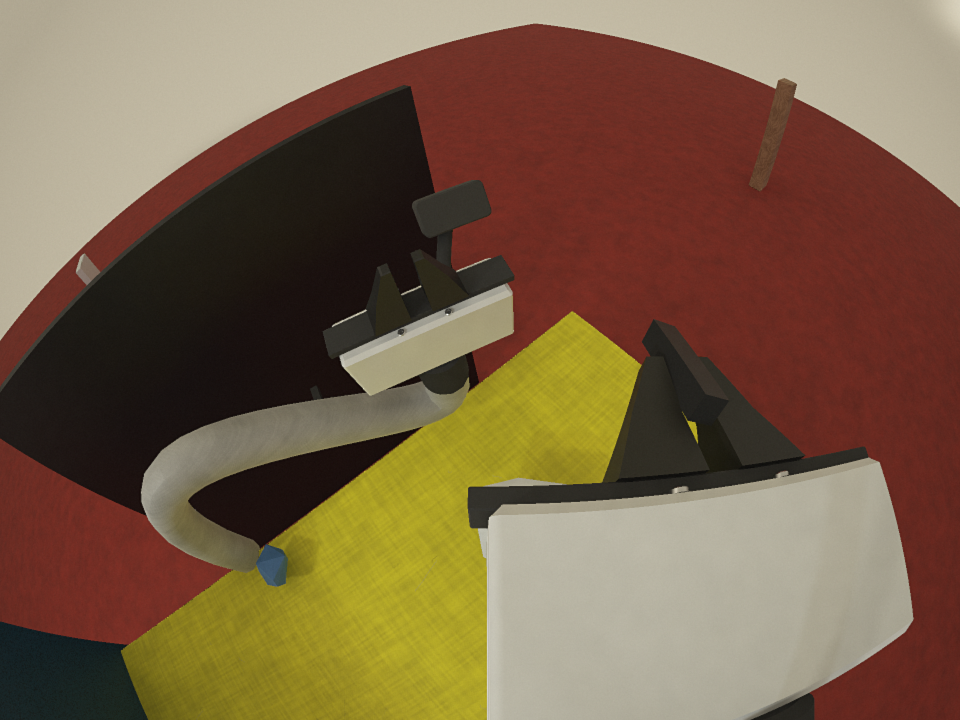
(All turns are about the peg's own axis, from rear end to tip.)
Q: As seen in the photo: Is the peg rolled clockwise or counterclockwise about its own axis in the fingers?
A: Clockwise
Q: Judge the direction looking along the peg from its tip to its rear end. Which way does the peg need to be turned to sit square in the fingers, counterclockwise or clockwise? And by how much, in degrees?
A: Clockwise, 16°
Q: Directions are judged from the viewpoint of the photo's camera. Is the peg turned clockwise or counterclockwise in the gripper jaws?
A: Clockwise
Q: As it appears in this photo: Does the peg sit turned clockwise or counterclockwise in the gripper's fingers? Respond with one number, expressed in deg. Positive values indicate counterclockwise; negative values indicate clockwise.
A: -16
